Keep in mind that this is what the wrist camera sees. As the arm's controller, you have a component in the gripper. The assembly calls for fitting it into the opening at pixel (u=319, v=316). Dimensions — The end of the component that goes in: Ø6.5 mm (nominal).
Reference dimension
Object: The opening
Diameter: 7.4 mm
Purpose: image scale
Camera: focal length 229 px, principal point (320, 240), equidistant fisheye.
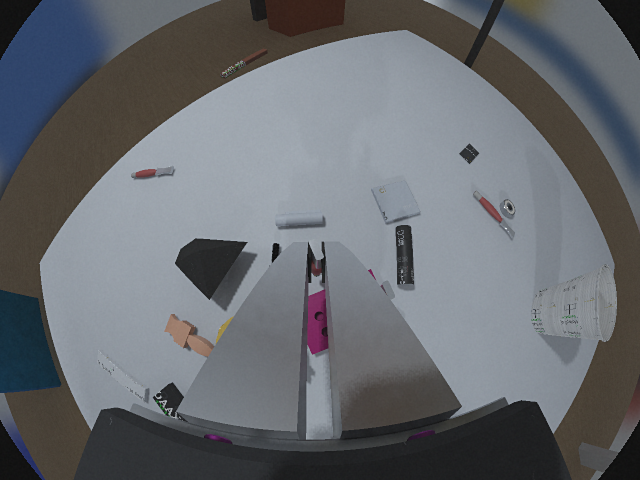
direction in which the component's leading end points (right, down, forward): [-0.01, 0.29, 0.96]
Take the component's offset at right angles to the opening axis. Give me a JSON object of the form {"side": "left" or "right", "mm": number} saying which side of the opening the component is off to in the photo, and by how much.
{"side": "left", "mm": 2}
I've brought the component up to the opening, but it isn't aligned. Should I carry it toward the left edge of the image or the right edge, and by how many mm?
The right edge, 2 mm
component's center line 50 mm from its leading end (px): (316, 258)
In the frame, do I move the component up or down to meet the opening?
down
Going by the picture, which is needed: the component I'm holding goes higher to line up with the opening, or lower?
lower
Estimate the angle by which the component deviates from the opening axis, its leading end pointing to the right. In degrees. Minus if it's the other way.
0
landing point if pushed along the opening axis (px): (316, 273)
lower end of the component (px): (316, 272)
